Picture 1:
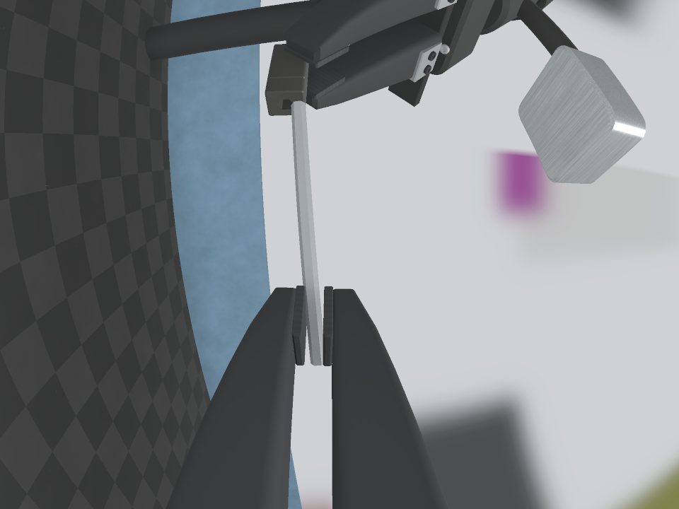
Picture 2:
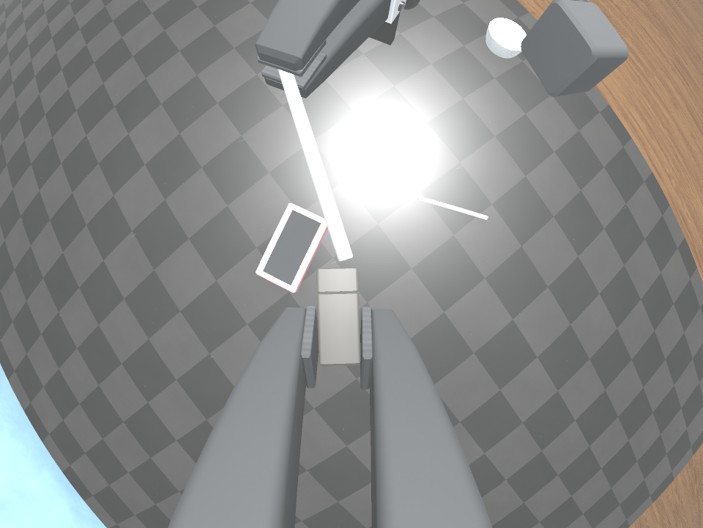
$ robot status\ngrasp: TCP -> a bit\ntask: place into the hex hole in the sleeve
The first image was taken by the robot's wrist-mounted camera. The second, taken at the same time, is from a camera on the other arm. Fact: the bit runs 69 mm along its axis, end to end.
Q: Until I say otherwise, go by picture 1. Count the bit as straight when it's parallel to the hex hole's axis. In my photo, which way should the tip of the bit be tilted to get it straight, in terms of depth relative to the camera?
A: Away from the camera

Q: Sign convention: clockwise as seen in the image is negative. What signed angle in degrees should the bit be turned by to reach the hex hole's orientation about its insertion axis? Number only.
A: -6

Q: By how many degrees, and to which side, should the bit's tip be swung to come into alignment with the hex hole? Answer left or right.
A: 7 degrees, right

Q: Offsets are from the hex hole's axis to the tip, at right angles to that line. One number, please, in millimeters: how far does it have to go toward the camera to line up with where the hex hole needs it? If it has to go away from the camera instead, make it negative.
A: -2.8 mm

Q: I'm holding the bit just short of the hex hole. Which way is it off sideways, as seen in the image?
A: Right.

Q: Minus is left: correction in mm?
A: -3.5 mm

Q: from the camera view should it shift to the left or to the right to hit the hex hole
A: to the left
